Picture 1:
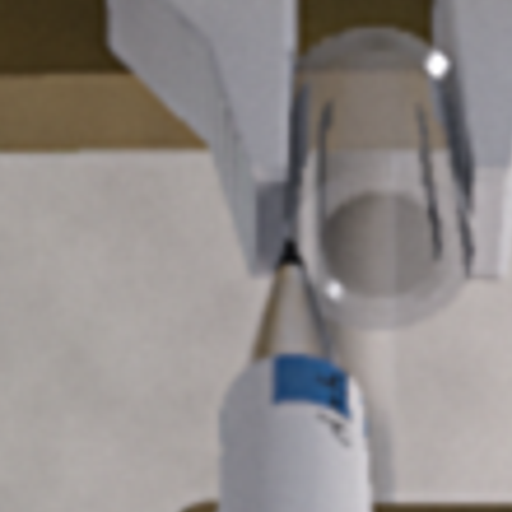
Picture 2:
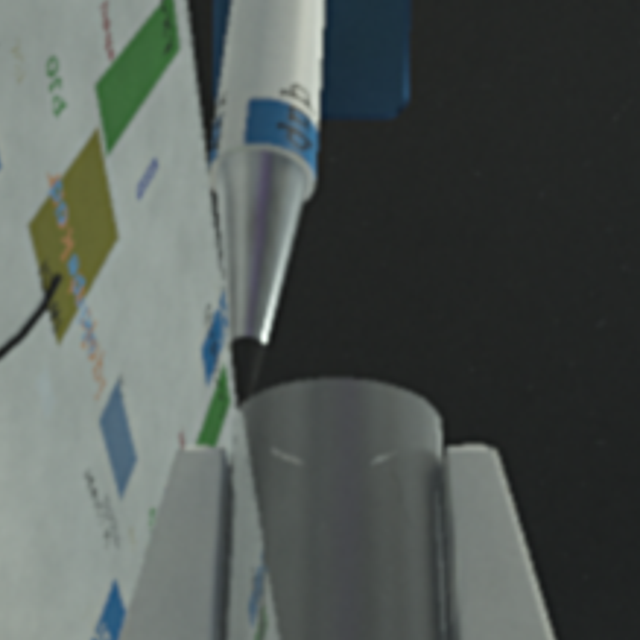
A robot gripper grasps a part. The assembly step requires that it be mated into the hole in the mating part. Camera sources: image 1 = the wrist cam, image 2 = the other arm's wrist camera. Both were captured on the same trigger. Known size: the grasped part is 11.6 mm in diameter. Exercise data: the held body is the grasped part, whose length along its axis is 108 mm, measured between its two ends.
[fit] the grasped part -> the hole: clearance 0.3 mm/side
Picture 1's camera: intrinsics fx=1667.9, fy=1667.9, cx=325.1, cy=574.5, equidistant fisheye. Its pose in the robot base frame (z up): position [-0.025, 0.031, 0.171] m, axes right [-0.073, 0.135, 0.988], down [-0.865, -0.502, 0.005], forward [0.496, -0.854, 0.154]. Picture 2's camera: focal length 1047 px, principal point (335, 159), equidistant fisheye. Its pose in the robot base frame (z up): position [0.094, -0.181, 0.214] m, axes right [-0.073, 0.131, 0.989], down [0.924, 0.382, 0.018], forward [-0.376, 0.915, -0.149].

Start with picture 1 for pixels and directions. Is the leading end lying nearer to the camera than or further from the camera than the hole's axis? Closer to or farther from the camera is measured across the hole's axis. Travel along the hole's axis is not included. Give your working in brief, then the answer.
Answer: Picture 1: leading end at (290, 243), hole at (380, 251)
Picture 2: leading end at (242, 409), hole at (335, 429)
Let g be the gap along the axis, d the offset away from picture 1's camera, and s the offset to the right in picture 1
s ≈ -8.6 mm
In picture 1 it looks -1.3 mm out along the axis: 0.5 g + 0.87 d + 0.05 s = -1.3
In picture 2 it looks 1.8 mm out along the axis: 0.89 g + 0.45 d - 0.01 s = 1.8
Solving: g = 3.4 mm, d = -3.0 mm
Answer: nearer

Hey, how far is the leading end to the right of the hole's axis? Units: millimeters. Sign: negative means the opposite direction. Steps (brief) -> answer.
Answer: Leading end at (290, 243), hole at (380, 251)
Gap along the axis ≈ 3.5 mm
Pushed straight in, it lands at (291, 226)
Its miss has a component of 88.6 px to the left
Scale that way ≈ 10.28 px/mm
Offset = 88.6 / 10.28 = 8.6 mm
Answer: -8.6

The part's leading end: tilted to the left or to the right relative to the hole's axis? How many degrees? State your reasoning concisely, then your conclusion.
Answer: Leading end at (290, 243)
30 mm back along its center line: (293, 429)
If it were straight, that would be at (284, 427)
The difference has a component of 8.3 px to the right
At about 12.42 px/mm, that's 8.3 / 12.42 = 0.7 mm
Its back end leans asin(0.7 / 30) = 1° that way, so its leading end points to the left
Answer: left, 1°

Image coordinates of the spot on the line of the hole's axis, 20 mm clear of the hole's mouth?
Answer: (386, 364)

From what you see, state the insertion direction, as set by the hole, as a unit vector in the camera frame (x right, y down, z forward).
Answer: [0.00, -0.65, 0.76]

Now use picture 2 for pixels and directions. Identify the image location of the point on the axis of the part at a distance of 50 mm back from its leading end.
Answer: (274, 40)

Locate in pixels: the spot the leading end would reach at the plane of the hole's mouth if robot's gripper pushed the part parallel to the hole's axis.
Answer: (240, 442)
